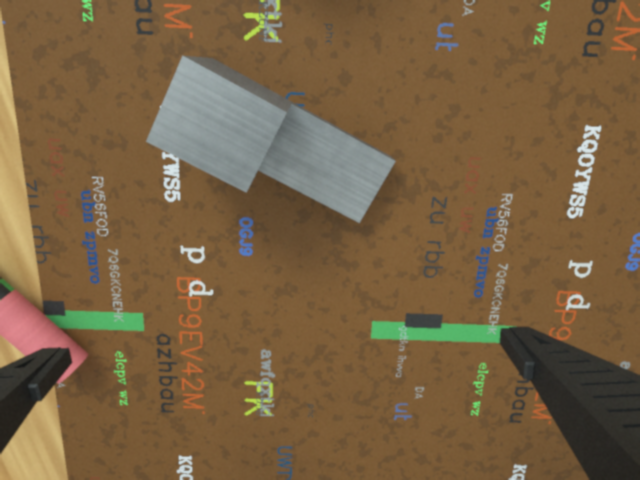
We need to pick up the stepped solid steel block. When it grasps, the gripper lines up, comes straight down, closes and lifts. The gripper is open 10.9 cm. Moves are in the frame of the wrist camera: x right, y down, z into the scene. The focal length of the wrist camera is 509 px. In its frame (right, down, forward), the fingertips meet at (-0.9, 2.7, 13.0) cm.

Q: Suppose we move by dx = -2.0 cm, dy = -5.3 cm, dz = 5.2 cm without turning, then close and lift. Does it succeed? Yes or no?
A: No

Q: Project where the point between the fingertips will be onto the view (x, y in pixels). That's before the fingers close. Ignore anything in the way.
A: (237, 166)

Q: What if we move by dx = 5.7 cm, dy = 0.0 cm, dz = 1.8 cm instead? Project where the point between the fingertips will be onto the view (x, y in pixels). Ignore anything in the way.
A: (486, 332)

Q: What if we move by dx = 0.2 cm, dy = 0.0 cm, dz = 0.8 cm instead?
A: (293, 339)
